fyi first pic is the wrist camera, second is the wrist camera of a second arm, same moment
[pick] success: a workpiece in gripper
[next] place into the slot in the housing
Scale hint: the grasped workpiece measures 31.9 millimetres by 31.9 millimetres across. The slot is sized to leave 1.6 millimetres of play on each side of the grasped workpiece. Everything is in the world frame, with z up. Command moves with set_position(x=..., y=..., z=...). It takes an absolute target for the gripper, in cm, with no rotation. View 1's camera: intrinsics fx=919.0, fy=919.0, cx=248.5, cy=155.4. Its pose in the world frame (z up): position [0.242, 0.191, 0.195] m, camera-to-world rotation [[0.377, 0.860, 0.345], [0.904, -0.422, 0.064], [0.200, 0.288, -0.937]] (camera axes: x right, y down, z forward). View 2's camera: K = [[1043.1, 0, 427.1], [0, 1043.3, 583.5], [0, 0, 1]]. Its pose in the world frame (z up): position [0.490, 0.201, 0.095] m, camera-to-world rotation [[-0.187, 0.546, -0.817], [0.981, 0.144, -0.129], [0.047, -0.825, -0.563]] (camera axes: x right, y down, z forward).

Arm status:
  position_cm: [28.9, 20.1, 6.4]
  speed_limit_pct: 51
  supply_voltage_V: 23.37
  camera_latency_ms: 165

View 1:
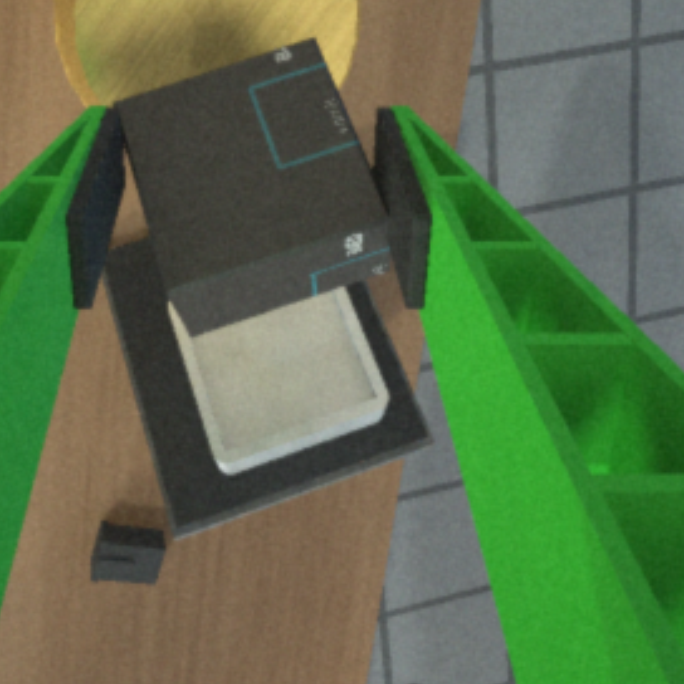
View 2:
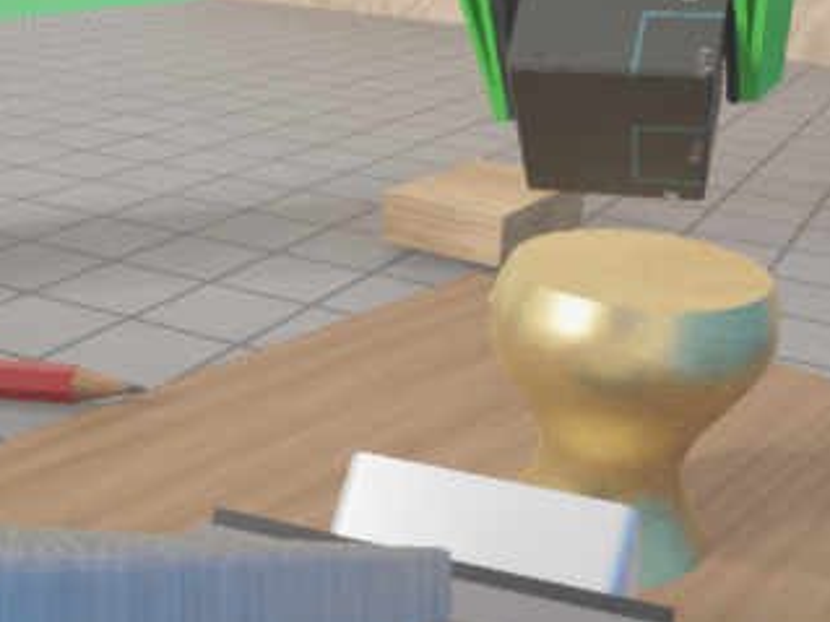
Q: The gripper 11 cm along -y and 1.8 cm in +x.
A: set_position(x=30.7, y=9.1, z=6.4)
